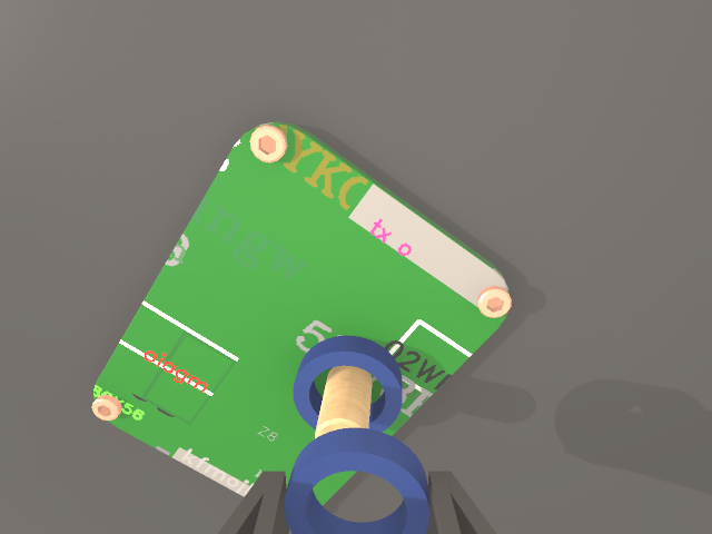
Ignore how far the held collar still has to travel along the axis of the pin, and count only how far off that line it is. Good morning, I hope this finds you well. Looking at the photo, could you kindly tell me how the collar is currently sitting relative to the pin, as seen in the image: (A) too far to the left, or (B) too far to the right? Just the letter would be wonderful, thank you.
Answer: B
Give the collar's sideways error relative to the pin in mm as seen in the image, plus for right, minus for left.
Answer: +4.4 mm
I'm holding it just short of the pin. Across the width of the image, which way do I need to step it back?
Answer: To the left.
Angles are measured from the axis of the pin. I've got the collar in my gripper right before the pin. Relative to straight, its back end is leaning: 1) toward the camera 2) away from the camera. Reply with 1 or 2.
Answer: 1
